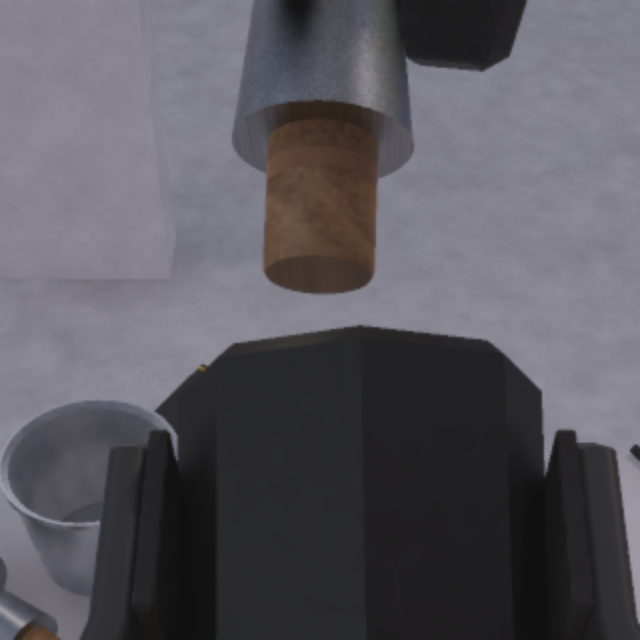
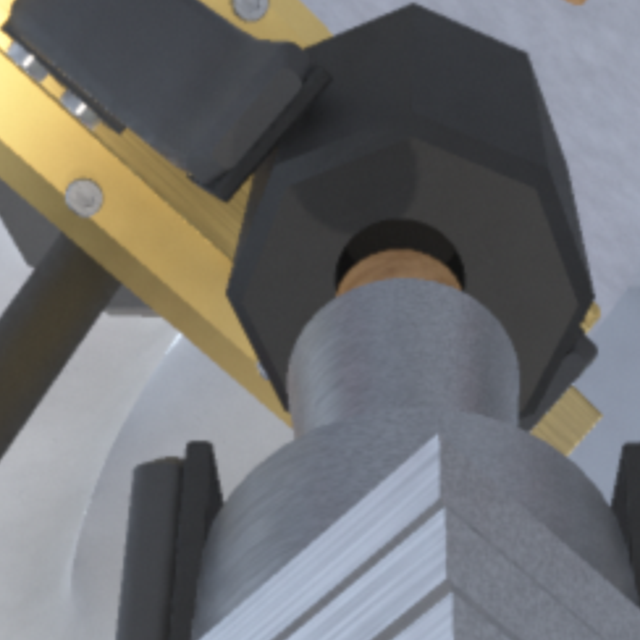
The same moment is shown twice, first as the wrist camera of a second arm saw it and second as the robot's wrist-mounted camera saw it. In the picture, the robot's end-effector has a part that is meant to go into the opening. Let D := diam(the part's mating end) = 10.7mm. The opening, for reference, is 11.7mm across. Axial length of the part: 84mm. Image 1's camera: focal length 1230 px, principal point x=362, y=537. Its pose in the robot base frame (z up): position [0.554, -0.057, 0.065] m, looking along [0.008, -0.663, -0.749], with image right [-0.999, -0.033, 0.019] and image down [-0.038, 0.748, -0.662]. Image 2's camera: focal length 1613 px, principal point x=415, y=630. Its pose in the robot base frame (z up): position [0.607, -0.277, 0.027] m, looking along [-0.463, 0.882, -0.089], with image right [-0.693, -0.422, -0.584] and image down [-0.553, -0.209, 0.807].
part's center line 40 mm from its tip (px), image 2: x=414, y=592
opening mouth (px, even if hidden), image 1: x=336, y=379
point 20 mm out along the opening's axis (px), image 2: x=397, y=384

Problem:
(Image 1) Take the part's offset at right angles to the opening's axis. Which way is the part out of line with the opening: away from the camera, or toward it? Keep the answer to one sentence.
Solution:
It is out of line away from the camera.

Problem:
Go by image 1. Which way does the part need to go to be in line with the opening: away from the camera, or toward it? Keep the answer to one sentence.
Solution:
It needs to go toward the camera.
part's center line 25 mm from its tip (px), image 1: x=326, y=34
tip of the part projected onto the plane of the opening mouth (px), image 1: x=319, y=384
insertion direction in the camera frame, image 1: [0.02, 0.99, -0.15]
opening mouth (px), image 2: x=399, y=281
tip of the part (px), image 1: x=318, y=275
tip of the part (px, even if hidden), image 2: x=399, y=307
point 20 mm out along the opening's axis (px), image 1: x=333, y=176
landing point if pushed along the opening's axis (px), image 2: x=400, y=256

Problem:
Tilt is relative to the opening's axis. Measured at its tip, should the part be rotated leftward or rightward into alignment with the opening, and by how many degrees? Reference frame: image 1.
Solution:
Rightward, 3°

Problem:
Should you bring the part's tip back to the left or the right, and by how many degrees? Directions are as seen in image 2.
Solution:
The right, 2°

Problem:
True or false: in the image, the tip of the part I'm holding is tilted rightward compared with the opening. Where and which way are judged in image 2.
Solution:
False
